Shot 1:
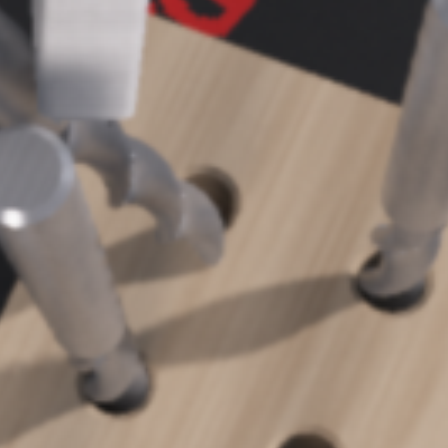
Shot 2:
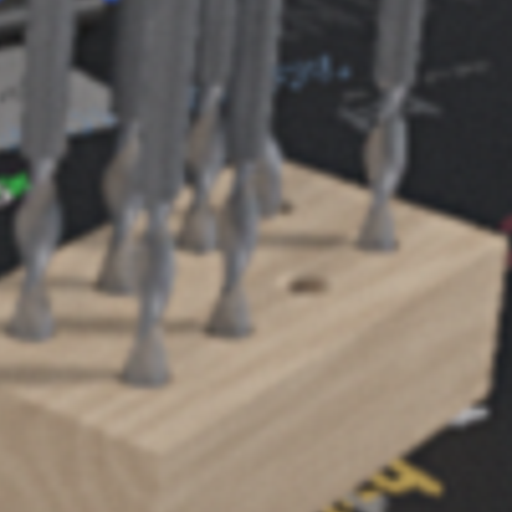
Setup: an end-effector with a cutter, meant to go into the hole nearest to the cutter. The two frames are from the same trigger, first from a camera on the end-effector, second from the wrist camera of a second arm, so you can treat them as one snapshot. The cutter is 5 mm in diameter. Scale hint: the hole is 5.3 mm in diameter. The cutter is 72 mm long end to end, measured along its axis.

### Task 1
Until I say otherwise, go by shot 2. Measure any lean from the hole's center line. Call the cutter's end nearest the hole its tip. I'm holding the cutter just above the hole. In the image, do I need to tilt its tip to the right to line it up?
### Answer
No
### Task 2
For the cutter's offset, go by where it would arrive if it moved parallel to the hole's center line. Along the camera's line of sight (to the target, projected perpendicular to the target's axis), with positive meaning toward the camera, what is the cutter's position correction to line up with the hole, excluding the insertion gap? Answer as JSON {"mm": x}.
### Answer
{"mm": -3}
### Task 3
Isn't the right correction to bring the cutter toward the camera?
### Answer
No
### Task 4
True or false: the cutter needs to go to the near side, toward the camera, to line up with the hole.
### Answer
False
